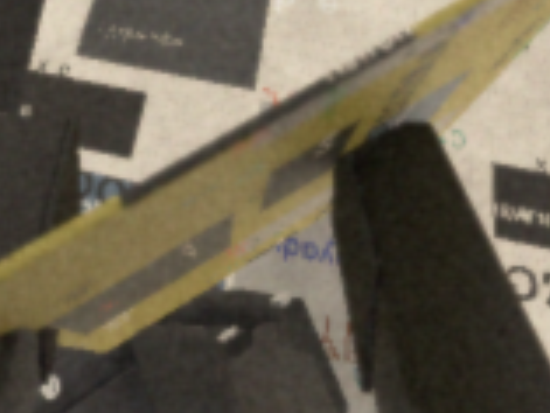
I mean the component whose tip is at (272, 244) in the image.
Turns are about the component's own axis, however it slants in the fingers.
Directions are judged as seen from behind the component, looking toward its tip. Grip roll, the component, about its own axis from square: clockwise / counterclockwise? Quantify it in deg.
Counterclockwise, 29 degrees
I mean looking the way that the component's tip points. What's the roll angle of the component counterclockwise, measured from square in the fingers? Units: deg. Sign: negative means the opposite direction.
29
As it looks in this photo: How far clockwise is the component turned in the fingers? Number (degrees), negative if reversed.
-29
